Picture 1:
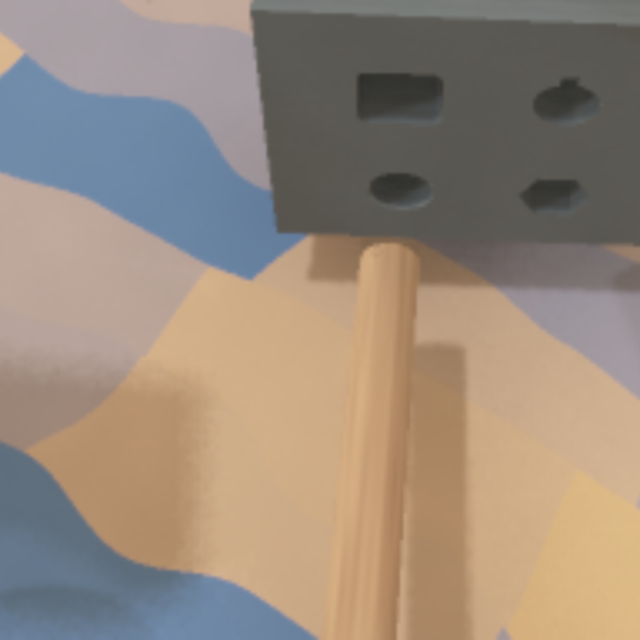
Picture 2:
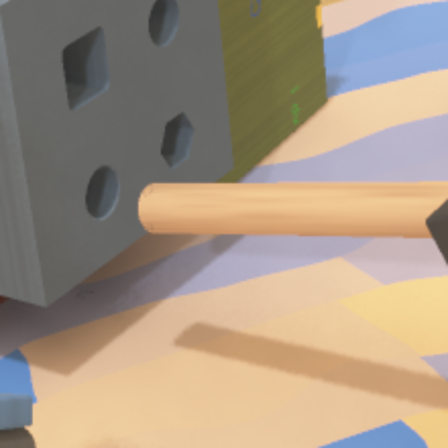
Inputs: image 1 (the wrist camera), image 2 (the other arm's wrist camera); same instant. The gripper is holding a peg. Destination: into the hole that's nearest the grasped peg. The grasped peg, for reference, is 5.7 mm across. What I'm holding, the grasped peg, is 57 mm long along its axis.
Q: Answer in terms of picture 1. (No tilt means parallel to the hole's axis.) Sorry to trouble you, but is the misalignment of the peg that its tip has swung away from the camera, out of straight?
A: Yes

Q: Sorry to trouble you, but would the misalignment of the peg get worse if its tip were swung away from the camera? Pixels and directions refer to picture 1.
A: Yes
